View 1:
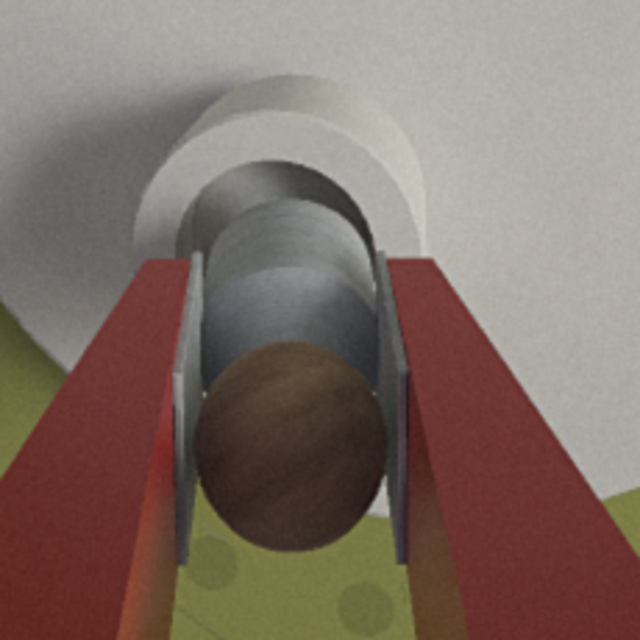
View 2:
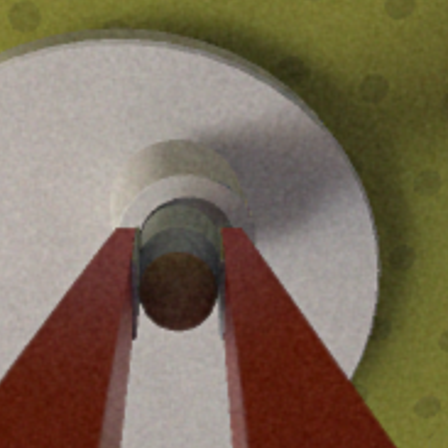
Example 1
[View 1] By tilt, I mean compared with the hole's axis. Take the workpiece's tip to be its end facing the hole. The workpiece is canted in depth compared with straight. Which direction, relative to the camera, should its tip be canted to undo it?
Away from the camera
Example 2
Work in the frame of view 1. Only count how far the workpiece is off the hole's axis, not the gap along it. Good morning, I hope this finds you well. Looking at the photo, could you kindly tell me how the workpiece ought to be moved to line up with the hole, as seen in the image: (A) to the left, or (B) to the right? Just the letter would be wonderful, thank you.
A
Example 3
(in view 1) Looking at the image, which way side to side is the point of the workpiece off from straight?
Left
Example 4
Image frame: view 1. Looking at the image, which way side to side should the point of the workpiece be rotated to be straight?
Right
